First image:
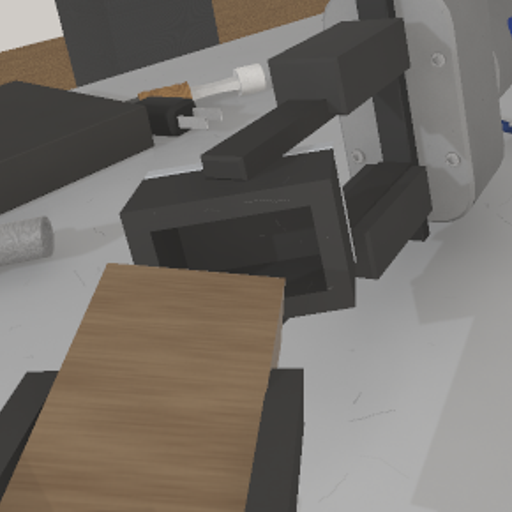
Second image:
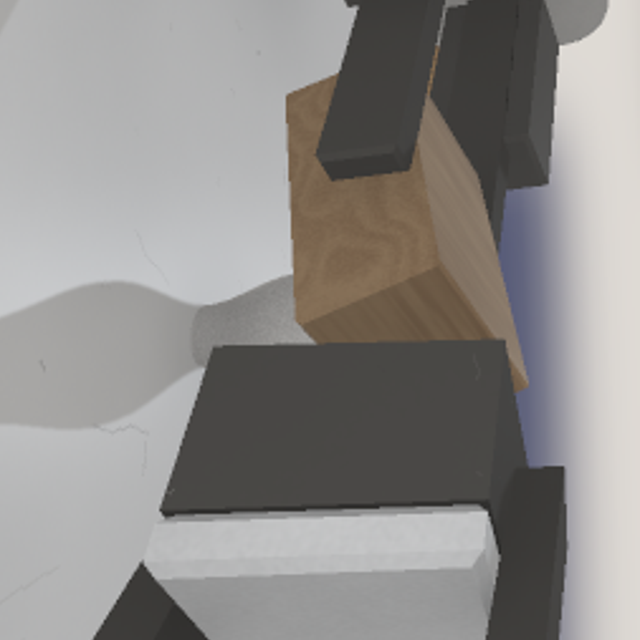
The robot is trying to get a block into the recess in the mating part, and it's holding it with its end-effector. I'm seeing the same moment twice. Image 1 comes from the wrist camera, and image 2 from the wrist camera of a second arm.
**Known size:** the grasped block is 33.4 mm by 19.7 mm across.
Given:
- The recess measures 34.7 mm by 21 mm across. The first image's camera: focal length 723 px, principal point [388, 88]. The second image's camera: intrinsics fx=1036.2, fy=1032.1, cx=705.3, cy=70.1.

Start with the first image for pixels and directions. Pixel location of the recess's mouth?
[240, 261]
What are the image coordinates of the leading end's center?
[198, 303]
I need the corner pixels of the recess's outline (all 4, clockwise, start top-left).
[149, 231], [310, 205], [328, 290], [173, 316]
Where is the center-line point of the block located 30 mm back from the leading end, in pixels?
[156, 449]
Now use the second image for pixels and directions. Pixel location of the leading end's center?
[422, 359]
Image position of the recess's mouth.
[395, 438]
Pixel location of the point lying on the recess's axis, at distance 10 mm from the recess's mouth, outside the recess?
[407, 366]
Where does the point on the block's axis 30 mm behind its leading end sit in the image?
[399, 210]
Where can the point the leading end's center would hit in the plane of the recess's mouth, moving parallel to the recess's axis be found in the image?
[406, 460]
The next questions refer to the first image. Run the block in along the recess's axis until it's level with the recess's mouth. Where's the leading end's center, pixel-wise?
[212, 265]
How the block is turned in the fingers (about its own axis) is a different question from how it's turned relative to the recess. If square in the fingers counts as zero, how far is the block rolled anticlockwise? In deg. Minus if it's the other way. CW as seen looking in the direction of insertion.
-5
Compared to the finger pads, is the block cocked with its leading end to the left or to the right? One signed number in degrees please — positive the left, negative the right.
-3
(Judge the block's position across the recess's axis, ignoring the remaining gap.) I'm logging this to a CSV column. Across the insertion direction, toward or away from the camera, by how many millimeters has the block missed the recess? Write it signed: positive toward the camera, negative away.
-2.7
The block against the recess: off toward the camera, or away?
away
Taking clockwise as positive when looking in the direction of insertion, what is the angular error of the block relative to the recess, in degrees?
15°
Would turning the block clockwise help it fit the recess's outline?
No.
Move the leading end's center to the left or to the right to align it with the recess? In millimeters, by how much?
right, 5.5 mm
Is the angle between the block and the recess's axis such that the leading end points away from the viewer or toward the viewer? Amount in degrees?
toward, 17°
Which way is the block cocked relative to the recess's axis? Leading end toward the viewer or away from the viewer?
toward
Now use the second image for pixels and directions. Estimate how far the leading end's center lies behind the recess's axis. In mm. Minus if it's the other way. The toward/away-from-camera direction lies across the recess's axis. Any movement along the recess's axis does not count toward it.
5.9
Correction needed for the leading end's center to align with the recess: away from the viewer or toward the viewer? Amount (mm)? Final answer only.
toward, 5.9 mm
